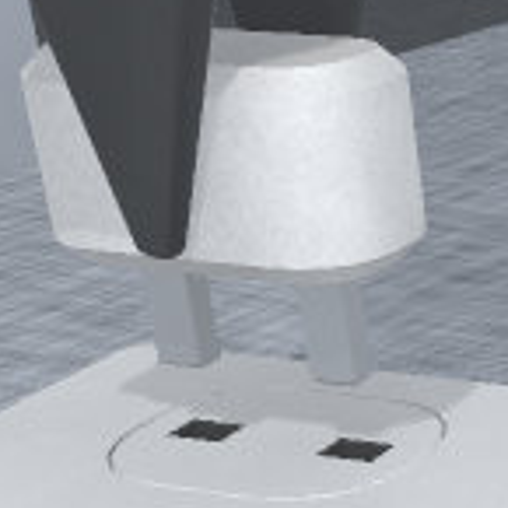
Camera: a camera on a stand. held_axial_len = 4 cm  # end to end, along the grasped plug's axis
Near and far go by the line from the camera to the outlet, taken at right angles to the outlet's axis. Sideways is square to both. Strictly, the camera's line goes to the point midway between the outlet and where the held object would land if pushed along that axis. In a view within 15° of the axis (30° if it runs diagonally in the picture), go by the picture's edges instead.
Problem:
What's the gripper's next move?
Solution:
It's lined up and straight, so guide it straight in.
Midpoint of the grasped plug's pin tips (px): (265, 370)
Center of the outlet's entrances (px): (280, 440)
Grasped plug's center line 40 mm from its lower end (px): (211, 49)
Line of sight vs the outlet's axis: 67.9°

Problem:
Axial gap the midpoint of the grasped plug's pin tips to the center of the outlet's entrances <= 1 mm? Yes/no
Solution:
No
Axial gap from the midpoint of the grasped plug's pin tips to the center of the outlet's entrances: 9 mm
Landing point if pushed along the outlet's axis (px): (277, 439)
